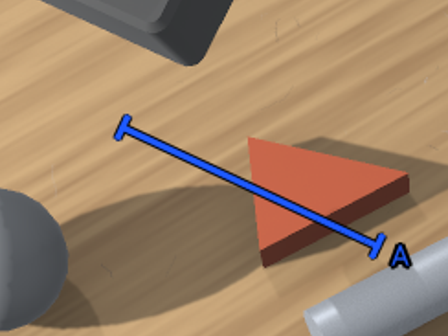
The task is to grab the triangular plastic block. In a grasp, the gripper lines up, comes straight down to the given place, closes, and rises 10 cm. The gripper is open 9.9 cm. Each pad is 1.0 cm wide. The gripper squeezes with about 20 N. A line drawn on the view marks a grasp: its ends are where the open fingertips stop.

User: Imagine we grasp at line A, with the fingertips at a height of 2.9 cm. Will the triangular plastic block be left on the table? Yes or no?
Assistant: Yes
